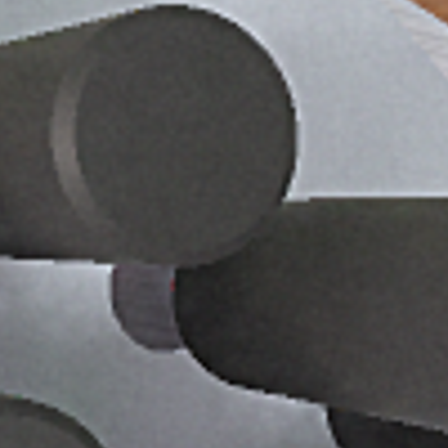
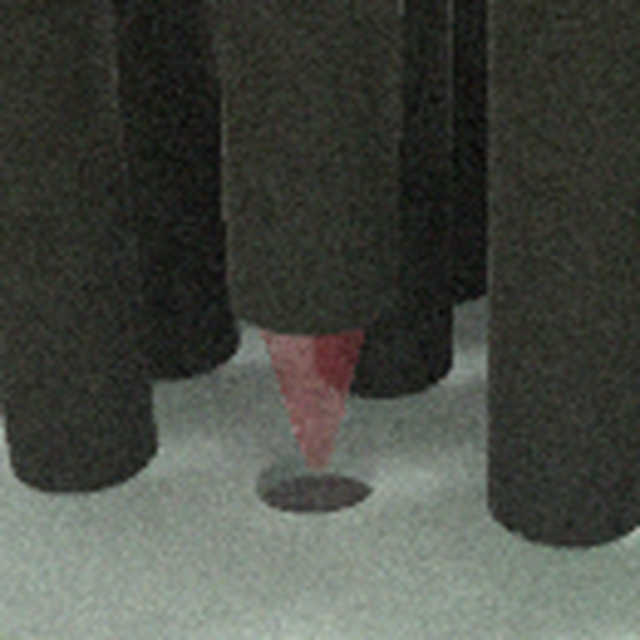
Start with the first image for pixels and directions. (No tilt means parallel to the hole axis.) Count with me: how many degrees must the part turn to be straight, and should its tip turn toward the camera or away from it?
2 degrees, toward the camera.
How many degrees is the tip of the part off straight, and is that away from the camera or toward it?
2°, away from the camera
